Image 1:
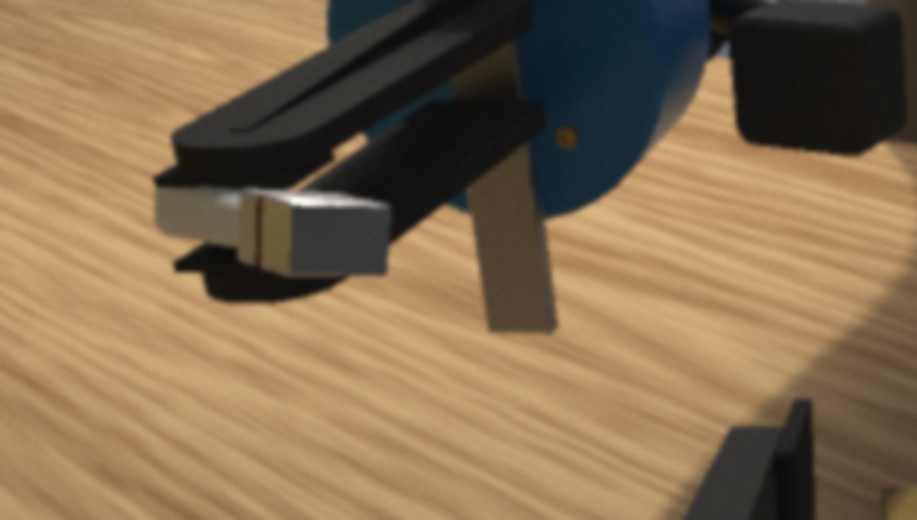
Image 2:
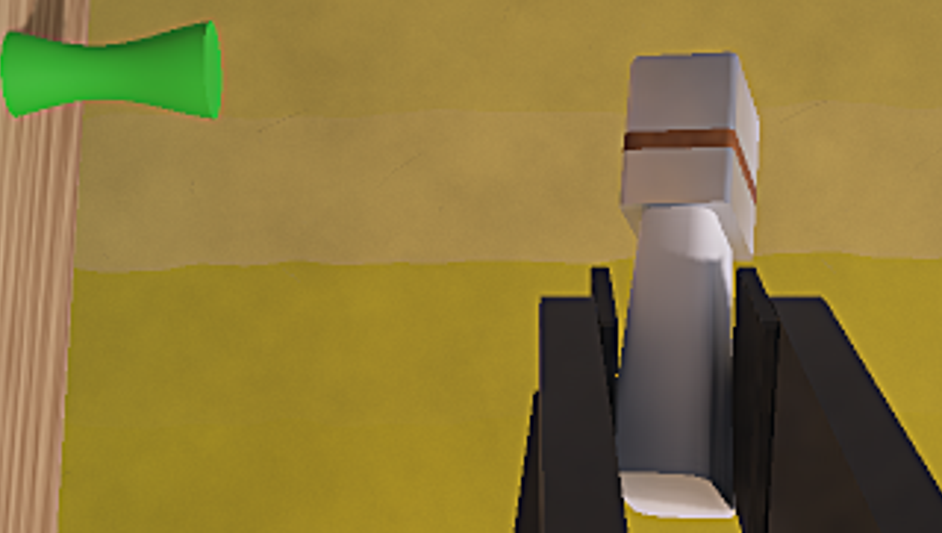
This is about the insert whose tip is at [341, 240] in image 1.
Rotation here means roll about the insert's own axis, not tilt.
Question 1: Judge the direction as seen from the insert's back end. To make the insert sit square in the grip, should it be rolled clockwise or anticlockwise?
clockwise
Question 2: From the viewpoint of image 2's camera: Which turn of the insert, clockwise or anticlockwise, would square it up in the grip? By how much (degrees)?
clockwise, 15.9 degrees
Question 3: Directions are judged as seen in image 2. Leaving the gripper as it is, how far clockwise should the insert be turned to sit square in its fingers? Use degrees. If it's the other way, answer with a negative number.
15.9
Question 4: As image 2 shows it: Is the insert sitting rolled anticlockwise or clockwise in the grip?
anticlockwise
